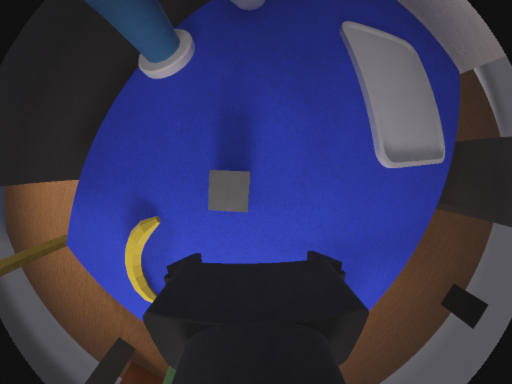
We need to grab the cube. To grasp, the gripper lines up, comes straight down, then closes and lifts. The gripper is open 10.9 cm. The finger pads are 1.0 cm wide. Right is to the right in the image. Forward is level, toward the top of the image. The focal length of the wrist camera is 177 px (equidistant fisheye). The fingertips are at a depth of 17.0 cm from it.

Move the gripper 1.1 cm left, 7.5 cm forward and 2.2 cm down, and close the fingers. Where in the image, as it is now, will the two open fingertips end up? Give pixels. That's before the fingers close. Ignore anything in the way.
(193, 183) and (295, 180)

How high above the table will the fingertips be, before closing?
2.9 cm

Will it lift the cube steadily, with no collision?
Yes.

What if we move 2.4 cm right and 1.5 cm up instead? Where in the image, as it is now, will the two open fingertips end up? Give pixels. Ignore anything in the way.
(221, 265) and (333, 259)

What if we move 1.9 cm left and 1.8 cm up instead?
(178, 263) and (292, 264)
